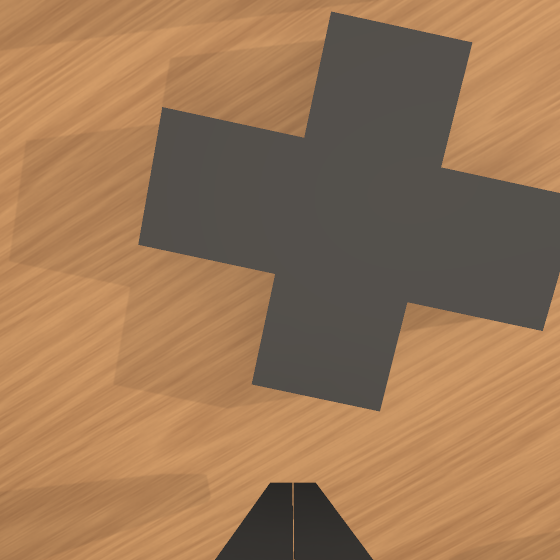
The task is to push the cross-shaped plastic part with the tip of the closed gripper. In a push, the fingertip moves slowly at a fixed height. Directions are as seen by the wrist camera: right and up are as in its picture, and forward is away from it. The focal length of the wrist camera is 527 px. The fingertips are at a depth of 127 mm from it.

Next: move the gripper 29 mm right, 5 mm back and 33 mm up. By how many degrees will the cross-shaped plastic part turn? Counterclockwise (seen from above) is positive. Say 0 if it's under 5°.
16

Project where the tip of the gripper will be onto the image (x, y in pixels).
(419, 362)

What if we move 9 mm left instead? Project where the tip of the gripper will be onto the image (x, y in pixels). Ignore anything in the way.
(255, 494)
